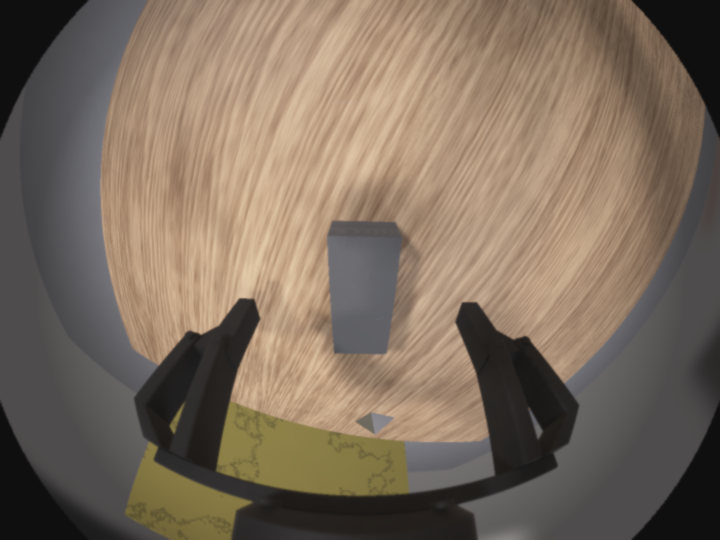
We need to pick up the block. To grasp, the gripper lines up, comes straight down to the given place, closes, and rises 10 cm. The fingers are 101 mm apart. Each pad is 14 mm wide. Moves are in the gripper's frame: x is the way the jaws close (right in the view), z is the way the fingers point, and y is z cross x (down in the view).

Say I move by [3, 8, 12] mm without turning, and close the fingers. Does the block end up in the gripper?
No.
